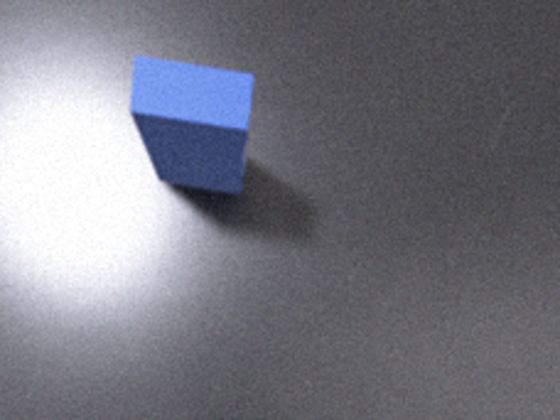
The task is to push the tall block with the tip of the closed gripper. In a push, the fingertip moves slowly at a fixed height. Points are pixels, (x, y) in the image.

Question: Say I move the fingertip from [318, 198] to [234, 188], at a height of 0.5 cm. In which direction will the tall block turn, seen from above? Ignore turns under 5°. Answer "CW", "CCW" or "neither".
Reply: CW
